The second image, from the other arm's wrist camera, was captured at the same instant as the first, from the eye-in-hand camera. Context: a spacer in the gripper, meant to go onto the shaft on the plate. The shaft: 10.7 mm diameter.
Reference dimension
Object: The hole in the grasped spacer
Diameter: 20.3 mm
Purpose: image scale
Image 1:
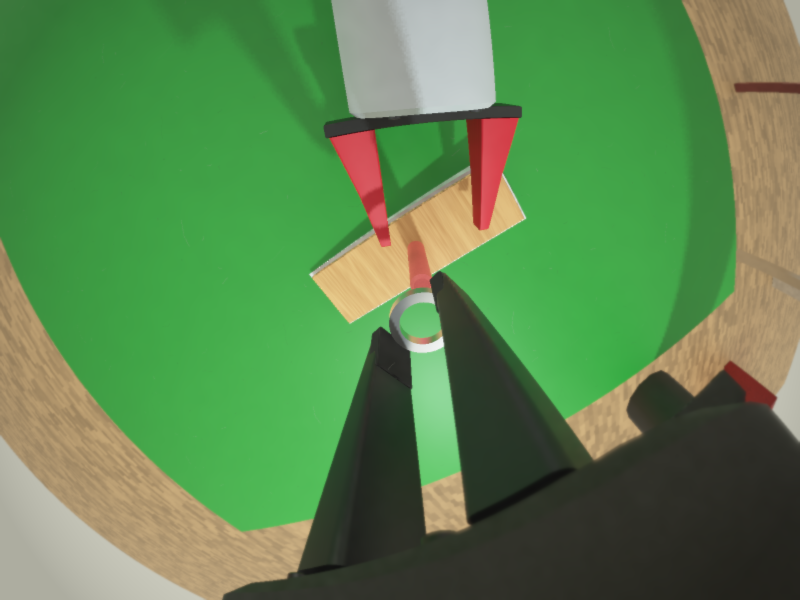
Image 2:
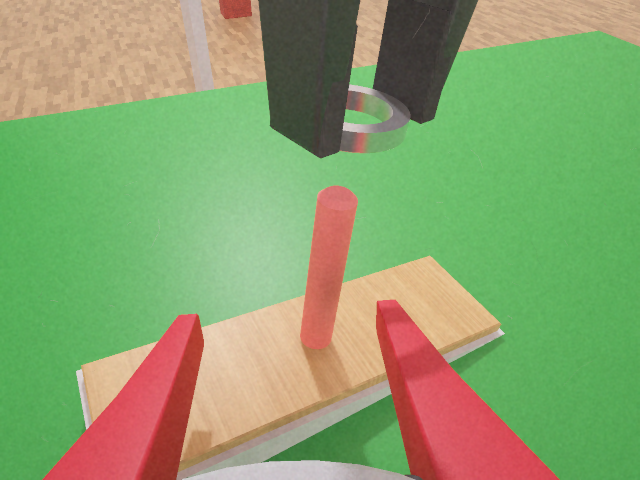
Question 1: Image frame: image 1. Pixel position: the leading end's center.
[422, 317]

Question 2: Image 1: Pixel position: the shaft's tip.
[422, 285]

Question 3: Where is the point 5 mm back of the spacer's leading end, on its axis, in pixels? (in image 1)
[423, 323]

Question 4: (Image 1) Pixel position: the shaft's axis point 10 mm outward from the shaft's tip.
[423, 295]

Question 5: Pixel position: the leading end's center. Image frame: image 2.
[349, 126]

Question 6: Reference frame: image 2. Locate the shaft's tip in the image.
[338, 193]

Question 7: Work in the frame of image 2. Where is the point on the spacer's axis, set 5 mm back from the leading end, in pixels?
[352, 107]

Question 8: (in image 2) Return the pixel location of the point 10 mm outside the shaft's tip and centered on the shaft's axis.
[343, 159]

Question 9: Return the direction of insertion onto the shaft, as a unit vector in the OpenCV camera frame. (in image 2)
[-0.11, 0.77, 0.63]

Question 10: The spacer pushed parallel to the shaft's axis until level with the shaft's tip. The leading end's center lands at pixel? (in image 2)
[341, 177]

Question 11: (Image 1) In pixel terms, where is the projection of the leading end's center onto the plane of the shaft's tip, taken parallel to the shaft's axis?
[420, 302]

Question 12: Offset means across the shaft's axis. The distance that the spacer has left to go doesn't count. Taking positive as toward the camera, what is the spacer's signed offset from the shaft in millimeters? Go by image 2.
-8.4 mm

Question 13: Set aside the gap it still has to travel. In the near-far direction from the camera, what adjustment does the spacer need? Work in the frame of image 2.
Move it nearer the camera.

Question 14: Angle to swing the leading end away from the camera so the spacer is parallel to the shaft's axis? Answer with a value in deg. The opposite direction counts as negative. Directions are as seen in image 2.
0

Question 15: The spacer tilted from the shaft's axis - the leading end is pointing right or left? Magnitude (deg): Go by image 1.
0°

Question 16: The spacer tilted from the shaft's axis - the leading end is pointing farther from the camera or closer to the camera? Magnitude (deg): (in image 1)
0°
